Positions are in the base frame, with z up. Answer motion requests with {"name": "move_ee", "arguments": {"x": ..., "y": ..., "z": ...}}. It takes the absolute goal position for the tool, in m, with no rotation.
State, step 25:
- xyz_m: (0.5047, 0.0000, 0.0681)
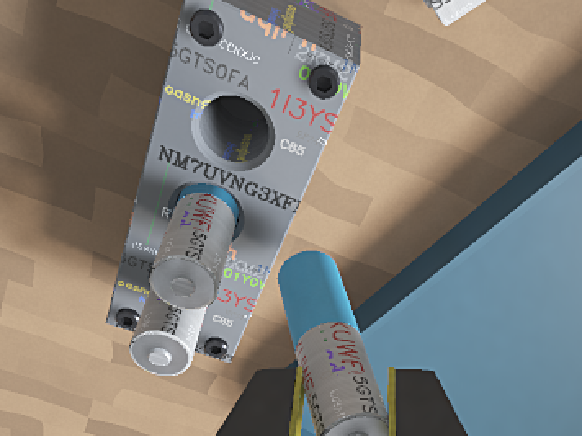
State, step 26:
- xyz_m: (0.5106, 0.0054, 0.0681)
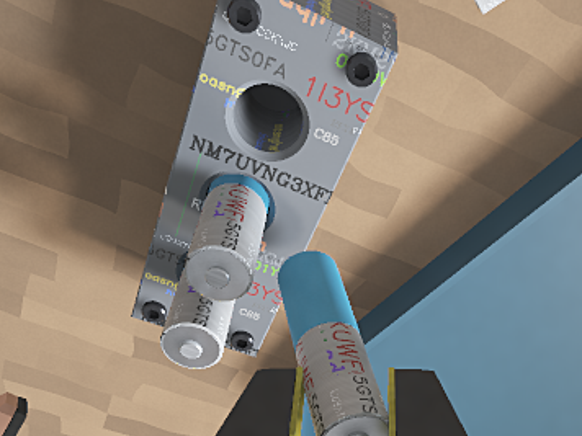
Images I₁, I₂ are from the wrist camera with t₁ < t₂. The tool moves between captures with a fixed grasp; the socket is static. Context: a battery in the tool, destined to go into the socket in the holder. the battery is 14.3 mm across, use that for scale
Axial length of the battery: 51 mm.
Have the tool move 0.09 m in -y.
{"name": "move_ee", "arguments": {"x": 0.5106, "y": -0.0846, "z": 0.0681}}

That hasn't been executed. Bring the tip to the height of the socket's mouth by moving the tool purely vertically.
{"name": "move_ee", "arguments": {"x": 0.5106, "y": 0.0054, "z": 0.0566}}

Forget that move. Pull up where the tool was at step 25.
(0.5047, 0.0000, 0.0681)
